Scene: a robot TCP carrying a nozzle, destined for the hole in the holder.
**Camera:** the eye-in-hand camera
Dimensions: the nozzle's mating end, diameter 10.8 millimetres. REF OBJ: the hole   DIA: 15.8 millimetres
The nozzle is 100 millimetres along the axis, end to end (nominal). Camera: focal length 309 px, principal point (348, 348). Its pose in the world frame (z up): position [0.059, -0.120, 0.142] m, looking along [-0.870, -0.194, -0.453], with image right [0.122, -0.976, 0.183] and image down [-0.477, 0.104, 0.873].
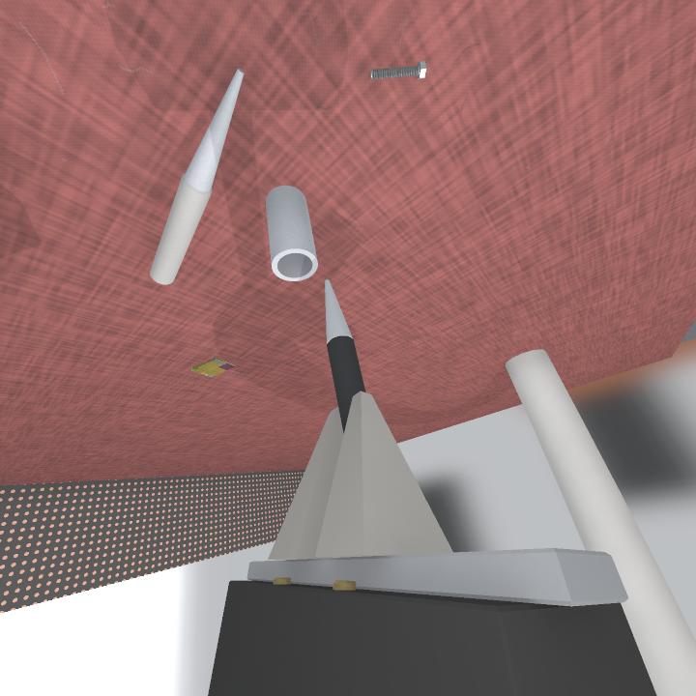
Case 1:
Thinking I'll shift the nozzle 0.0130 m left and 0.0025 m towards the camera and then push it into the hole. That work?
No. Swing the nozzle's back end 3° towards the camera, pivoting on its tip. Then make that move, and push it straight in.
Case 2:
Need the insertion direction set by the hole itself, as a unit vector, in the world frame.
[0.00, 0.00, -1.00]
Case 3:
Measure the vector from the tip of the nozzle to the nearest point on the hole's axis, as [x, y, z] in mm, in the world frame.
[0.8, 13.2, 0.0]
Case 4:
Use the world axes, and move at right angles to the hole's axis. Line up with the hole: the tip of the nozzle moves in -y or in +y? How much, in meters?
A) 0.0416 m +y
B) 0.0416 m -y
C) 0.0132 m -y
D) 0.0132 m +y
D
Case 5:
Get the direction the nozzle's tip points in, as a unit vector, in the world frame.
[0.04, 0.02, -1.00]
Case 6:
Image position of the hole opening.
(295, 266)
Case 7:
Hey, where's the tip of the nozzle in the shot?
(327, 281)
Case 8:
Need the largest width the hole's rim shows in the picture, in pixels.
35 px
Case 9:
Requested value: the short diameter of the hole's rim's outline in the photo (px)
25 px
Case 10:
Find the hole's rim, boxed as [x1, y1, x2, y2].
[277, 253, 312, 277]
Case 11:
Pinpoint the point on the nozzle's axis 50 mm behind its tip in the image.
(349, 386)
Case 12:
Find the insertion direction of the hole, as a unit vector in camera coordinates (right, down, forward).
[-0.18, -0.87, 0.45]
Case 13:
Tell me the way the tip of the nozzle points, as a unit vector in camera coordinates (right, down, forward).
[-0.20, -0.89, 0.41]
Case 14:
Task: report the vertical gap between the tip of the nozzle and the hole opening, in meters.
0.0091 m
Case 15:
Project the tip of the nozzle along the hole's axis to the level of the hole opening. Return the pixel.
(324, 265)
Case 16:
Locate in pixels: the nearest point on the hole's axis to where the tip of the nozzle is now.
(297, 281)
